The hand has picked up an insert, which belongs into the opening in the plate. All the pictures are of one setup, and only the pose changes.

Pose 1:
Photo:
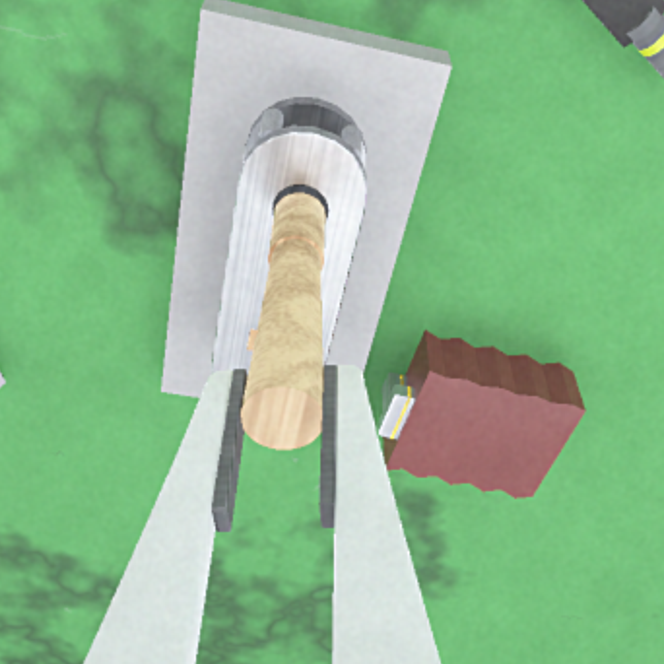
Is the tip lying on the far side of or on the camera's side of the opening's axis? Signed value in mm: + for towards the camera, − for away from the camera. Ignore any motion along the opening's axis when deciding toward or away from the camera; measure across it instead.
0.0
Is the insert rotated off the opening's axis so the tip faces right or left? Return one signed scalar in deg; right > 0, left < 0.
0
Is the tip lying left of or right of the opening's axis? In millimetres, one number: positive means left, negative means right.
0.0
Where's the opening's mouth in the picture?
(300, 210)
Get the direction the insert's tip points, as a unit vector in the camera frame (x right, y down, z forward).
[-0.01, -0.64, 0.77]

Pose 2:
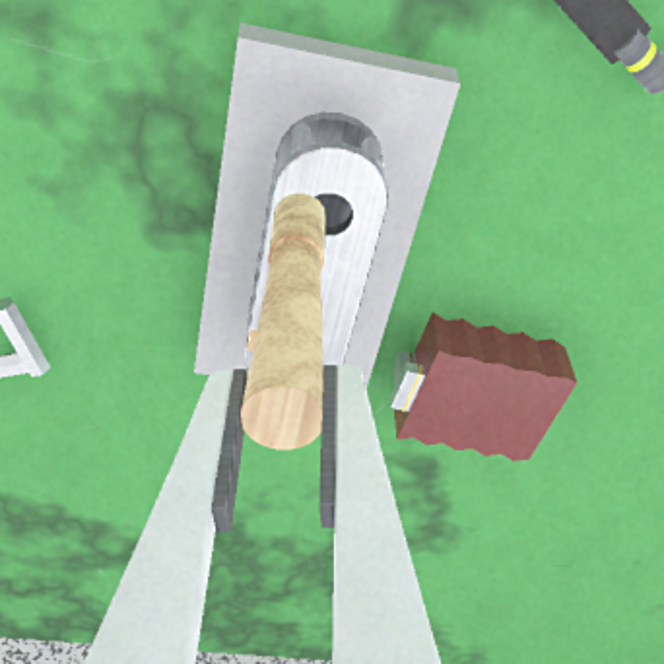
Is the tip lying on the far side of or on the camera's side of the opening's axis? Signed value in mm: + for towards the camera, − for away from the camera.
14.8
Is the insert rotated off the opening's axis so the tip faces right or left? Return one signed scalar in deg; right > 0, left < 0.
2
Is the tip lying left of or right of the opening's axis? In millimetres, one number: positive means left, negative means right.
7.1
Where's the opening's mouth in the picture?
(328, 214)
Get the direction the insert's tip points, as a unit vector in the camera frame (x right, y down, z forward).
[-0.01, -0.64, 0.77]

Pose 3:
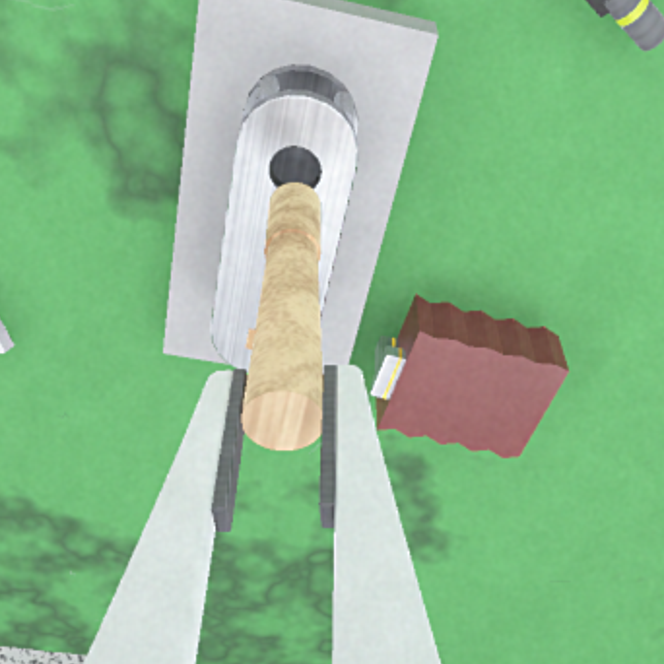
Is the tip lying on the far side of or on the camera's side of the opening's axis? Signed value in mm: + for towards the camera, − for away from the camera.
1.2
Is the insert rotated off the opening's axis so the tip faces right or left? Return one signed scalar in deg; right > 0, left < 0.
-1
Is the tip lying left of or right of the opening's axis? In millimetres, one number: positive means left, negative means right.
-0.8
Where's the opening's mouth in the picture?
(295, 171)
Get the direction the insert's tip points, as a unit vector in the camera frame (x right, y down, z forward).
[-0.03, -0.68, 0.73]

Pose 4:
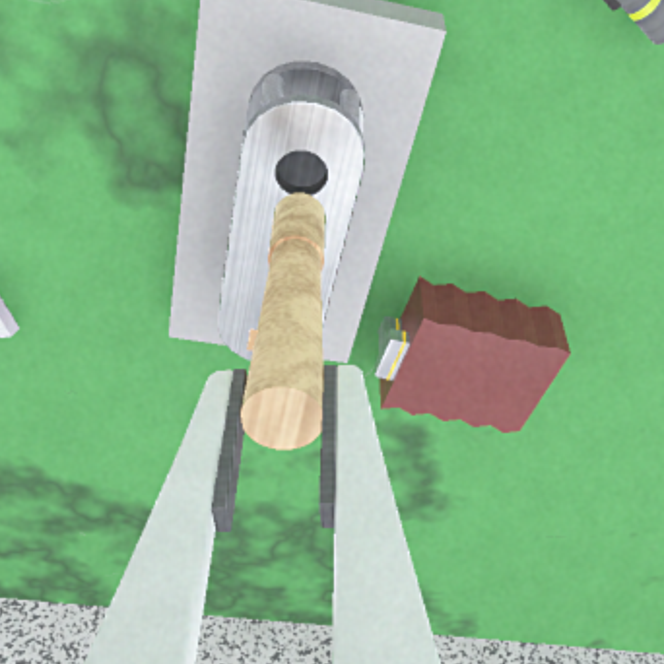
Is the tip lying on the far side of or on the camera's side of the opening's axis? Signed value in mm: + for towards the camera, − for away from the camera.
0.0
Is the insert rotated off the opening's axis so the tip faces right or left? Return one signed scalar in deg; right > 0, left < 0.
1
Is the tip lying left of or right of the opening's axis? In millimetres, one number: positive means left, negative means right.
0.0
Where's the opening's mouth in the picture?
(301, 174)
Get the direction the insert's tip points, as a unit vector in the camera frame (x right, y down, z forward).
[-0.01, -0.64, 0.77]

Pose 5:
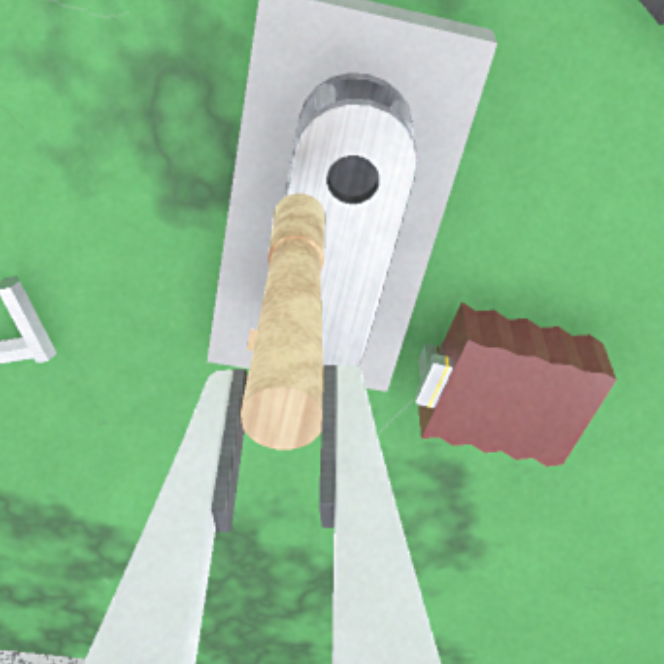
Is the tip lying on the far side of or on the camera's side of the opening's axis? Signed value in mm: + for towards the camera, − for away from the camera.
-1.4
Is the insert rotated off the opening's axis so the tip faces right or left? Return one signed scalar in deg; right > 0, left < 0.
0
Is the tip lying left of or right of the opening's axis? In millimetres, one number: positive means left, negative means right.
12.3
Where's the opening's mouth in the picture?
(353, 180)
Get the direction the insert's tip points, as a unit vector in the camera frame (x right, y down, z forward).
[-0.01, -0.64, 0.77]

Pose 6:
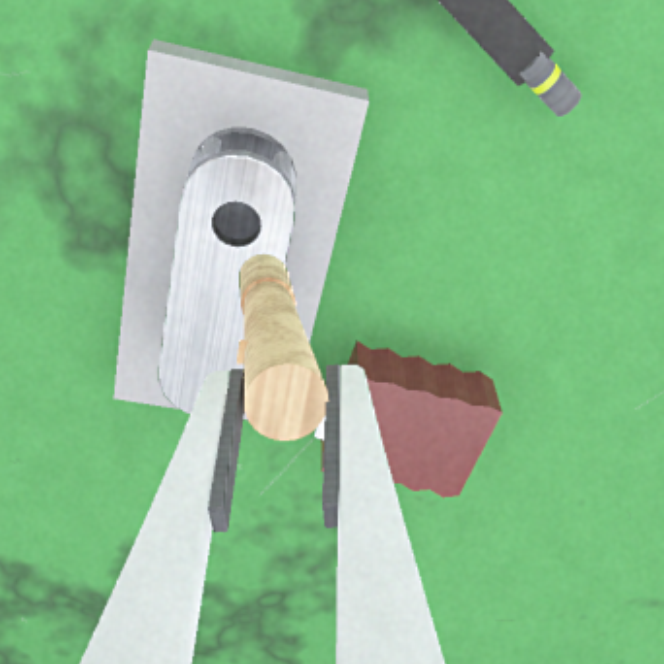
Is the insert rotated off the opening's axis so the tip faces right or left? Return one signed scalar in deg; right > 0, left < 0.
-4
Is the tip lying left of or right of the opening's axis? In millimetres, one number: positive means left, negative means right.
-8.3
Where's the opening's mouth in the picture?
(236, 224)
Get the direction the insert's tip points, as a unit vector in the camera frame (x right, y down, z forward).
[-0.16, -0.42, 0.90]

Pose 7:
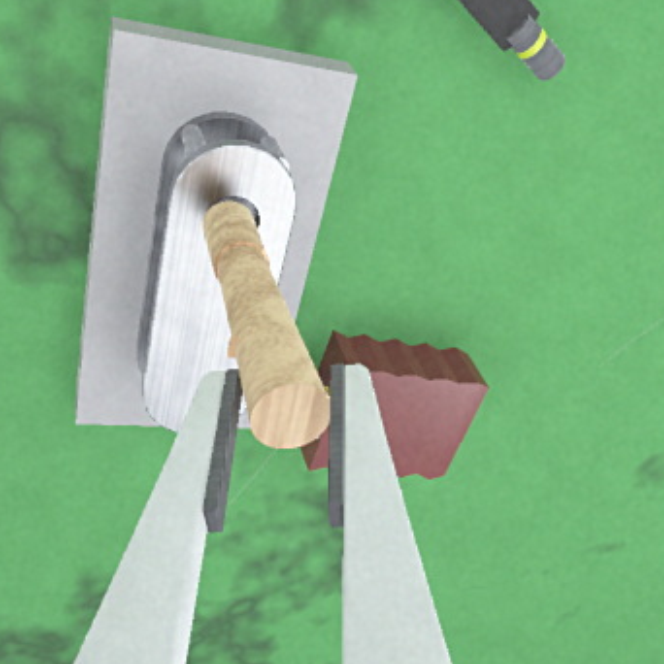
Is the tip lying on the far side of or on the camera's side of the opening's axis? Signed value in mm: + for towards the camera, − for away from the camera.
3.4
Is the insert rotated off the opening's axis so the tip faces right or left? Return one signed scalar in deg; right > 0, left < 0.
0
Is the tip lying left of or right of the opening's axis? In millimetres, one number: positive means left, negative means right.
1.3
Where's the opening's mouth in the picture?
(232, 221)
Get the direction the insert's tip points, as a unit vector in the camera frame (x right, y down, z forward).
[-0.27, -0.61, 0.75]

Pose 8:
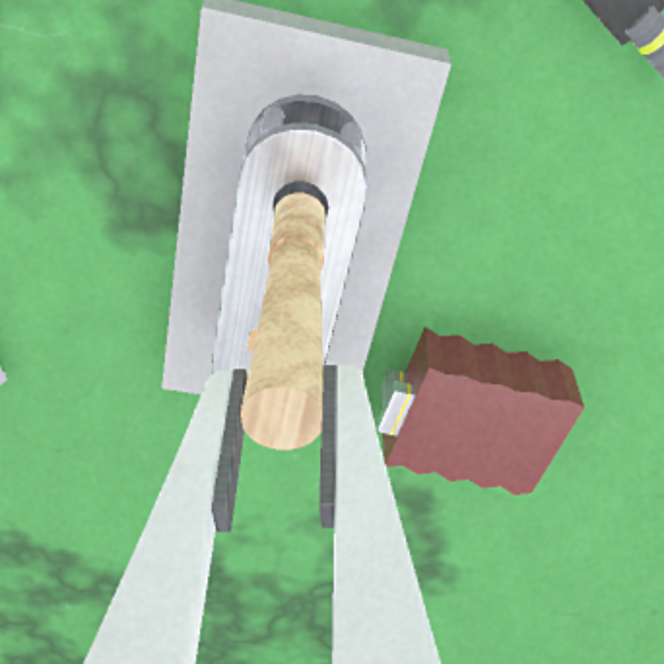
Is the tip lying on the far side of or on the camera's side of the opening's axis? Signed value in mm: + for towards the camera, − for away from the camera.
0.0
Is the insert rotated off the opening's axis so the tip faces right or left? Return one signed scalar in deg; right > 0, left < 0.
0
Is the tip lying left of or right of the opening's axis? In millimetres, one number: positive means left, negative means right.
0.0
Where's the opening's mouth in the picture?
(300, 207)
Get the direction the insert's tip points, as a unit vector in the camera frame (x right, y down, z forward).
[-0.01, -0.64, 0.77]
